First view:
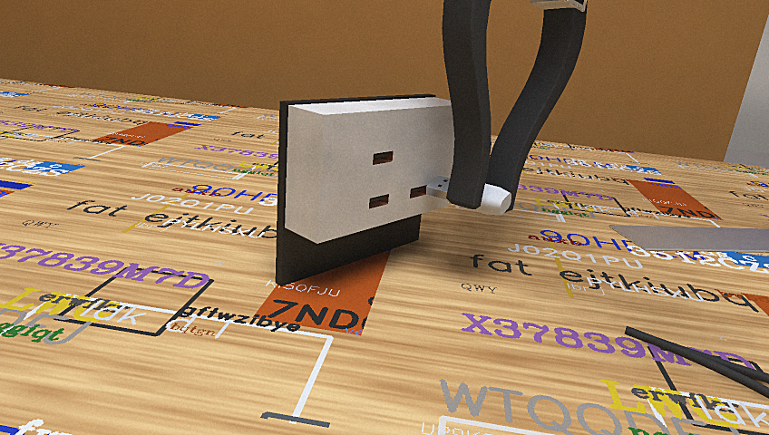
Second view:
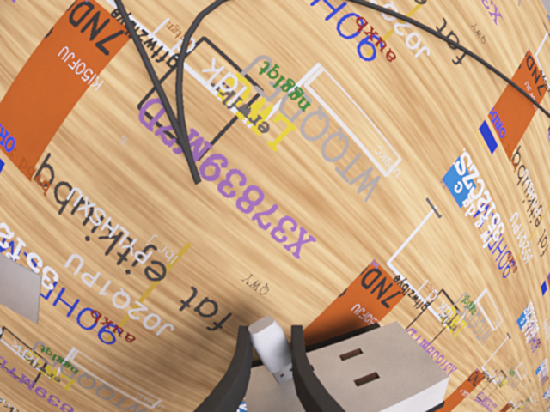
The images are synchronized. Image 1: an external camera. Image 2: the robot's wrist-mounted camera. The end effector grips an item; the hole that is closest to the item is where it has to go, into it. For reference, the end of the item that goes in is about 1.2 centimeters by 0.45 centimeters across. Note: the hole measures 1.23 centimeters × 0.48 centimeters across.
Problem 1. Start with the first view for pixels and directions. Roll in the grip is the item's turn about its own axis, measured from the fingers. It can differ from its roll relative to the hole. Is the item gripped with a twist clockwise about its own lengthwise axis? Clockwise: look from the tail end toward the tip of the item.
no
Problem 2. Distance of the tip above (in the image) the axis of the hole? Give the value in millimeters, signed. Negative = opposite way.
5.3
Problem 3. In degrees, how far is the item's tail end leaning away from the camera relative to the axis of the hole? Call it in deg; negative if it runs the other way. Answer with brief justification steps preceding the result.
Tip at (432, 184)
30 mm back along its center line: (489, 199)
If it were straight, that would be at (484, 201)
The difference has a component of 4.5 px farther from the camera
At about 1.1 px/mm, that's 4.5 / 1.1 = 4.1 mm
Its tail end leans asin(4.1 / 30) = 8° that way, so its tip points closer to the camera
Final answer: 8
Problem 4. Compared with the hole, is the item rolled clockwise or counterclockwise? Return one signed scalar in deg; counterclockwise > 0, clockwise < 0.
16
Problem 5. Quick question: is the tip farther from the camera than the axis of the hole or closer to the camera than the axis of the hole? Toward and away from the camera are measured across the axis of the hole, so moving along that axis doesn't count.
farther
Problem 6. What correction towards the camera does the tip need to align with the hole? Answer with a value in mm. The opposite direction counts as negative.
6.3
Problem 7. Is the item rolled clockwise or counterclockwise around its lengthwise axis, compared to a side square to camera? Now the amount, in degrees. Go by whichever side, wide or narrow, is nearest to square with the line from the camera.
counterclockwise, 34 degrees
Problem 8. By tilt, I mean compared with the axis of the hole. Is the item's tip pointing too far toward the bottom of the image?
Yes
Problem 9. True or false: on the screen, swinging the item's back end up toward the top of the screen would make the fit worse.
True
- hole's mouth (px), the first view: (418, 191)
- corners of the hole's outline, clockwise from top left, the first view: (410, 188), (427, 184), (426, 194), (409, 198)
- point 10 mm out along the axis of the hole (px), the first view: (435, 197)
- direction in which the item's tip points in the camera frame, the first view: [-0.82, -0.26, 0.52]
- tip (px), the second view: (287, 376)
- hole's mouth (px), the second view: (301, 370)
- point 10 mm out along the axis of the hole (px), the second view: (299, 358)
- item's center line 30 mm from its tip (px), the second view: (267, 337)
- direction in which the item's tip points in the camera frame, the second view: [0.33, 0.90, 0.30]
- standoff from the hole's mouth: 1.8 mm
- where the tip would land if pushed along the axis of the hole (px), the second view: (288, 378)
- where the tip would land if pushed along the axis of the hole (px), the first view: (429, 183)
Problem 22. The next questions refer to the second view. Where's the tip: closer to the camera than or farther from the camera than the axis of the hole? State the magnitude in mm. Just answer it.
closer, 3.4 mm
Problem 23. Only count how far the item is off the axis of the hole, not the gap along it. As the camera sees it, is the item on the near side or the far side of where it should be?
the near side
